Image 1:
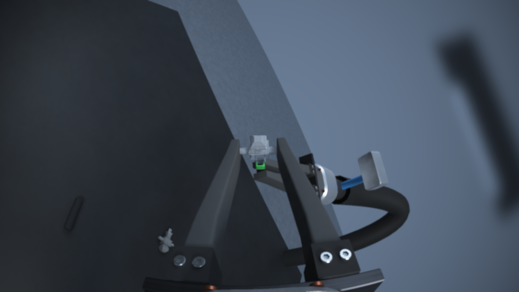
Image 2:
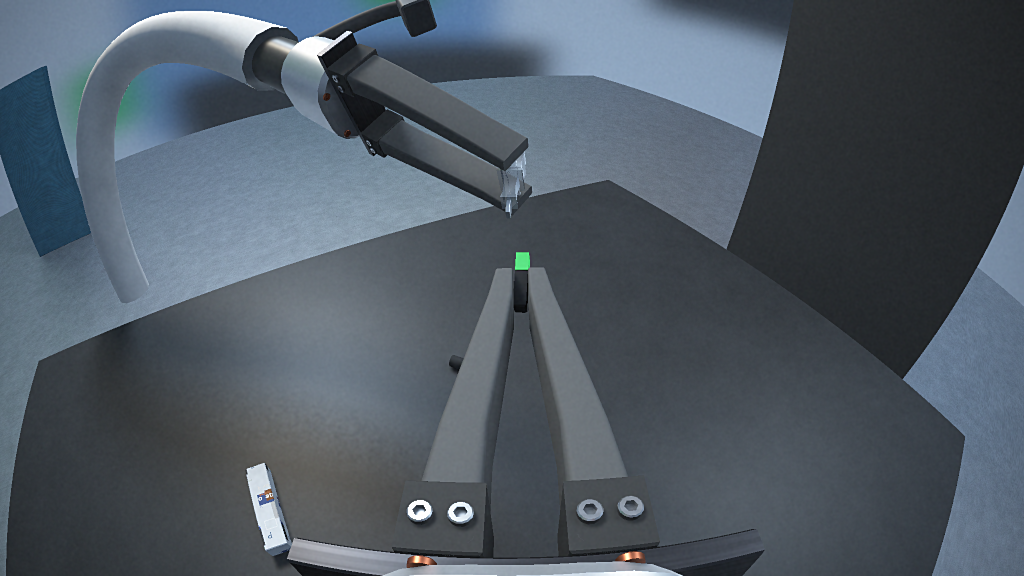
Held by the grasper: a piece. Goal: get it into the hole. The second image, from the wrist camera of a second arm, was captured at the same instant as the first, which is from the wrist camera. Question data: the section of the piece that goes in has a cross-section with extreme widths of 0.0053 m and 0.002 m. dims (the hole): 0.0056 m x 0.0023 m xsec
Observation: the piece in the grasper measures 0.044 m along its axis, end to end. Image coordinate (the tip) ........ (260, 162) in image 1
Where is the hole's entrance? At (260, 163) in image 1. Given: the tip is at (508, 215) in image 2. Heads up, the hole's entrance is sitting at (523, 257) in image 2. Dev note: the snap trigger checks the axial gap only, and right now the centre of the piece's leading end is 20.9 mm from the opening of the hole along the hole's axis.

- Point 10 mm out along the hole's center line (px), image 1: (260, 159)
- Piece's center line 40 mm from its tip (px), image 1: (257, 141)
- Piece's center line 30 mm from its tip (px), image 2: (512, 166)
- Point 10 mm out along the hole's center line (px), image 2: (524, 236)
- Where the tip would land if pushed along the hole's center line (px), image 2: (504, 256)
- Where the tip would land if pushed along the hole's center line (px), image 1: (261, 171)

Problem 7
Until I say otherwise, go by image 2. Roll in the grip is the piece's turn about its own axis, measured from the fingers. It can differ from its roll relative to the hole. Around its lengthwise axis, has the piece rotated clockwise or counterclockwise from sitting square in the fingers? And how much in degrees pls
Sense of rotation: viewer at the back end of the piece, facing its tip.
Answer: Unclear from this view: somewhere between 7° clockwise and 34° counterclockwise. A closer look or another angle would help.

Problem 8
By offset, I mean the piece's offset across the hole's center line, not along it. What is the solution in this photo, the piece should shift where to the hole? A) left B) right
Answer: B

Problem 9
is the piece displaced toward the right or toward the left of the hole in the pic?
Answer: toward the left

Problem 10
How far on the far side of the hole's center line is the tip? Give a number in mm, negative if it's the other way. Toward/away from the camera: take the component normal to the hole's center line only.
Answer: 0.6

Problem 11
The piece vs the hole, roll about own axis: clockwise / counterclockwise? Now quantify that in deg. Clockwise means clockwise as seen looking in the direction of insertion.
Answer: Can't tell exactly from this view: somewhere between 14° clockwise and 26° counterclockwise. A closer look or another angle would help.

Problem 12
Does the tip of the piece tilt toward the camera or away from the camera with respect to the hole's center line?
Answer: Toward

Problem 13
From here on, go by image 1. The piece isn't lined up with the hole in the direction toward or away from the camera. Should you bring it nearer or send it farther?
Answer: Farther

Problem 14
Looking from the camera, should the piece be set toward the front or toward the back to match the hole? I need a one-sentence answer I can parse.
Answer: It should be set toward the back.
